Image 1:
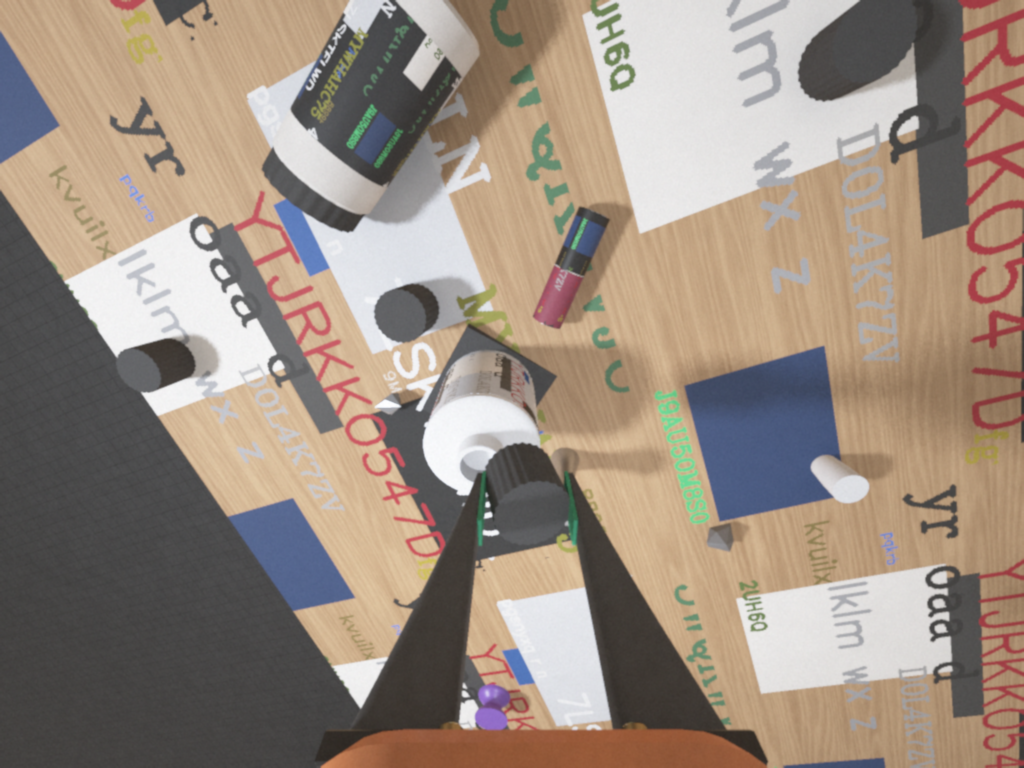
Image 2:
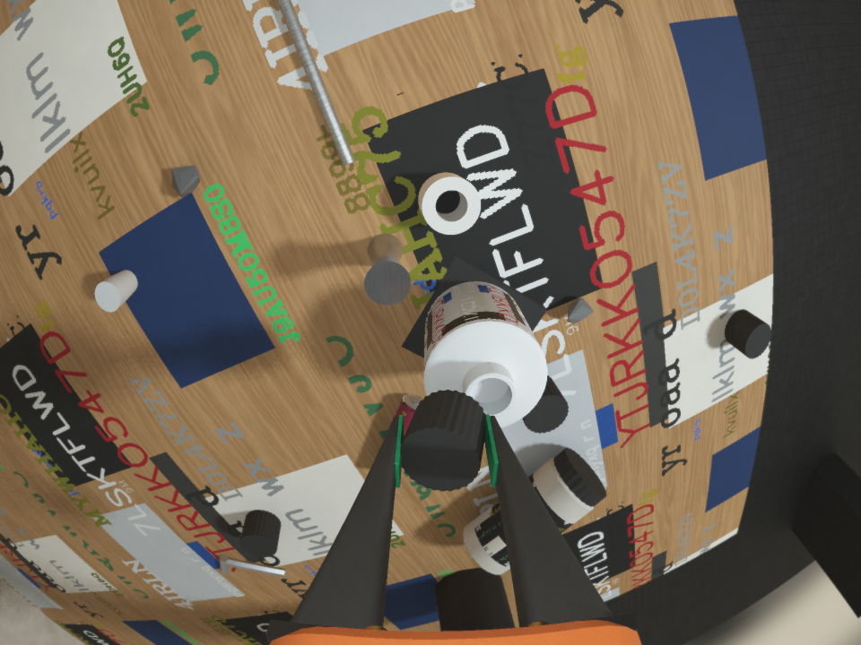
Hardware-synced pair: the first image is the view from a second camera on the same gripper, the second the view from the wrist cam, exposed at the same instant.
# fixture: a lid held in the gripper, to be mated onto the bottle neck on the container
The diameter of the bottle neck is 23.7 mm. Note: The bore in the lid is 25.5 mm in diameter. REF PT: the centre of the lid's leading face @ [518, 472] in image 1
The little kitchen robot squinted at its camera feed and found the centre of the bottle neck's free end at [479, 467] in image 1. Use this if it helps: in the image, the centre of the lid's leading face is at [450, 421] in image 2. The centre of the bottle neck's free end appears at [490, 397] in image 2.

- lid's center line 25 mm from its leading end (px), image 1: [531, 509]
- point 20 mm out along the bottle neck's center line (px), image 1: [476, 494]
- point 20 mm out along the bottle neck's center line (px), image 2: [496, 422]
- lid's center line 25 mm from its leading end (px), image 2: [440, 457]
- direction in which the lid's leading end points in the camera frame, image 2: [0.20, -0.36, 0.91]
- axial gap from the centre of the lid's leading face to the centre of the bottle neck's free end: 11.1 mm
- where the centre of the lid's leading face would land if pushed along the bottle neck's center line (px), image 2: [449, 407]
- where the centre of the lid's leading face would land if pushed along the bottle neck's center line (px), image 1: [517, 458]
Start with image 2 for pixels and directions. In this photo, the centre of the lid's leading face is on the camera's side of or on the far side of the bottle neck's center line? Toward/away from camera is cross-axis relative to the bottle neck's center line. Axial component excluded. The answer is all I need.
far side
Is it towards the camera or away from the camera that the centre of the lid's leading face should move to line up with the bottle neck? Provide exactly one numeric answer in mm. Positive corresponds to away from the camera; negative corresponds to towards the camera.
-2.1
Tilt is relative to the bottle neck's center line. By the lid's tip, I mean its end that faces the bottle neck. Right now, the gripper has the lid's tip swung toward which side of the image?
Right
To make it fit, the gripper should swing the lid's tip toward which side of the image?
Left
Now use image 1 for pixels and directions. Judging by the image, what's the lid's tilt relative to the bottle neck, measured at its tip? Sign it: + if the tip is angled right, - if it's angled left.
-11°
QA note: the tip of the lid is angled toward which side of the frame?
Left
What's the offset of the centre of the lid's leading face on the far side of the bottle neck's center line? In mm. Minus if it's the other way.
-6.2
